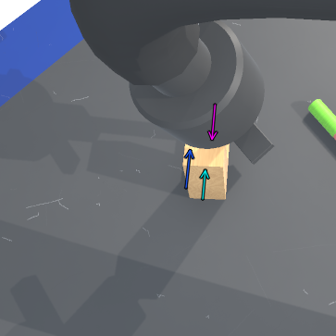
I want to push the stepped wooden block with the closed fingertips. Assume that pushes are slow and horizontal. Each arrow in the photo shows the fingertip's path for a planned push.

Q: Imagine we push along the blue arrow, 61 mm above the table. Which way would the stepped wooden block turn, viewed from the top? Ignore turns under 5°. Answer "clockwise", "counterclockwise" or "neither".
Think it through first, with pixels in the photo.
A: The push goes from (186, 187) to (190, 150).
In the photo, it goes mostly up.
The center of mass is at (208, 161). Projected to the push's height, it's at (205, 144).
The push's line passes left of the center of mass.
Pushing up, left of the center of mass, turns it clockwise.
Answer: clockwise
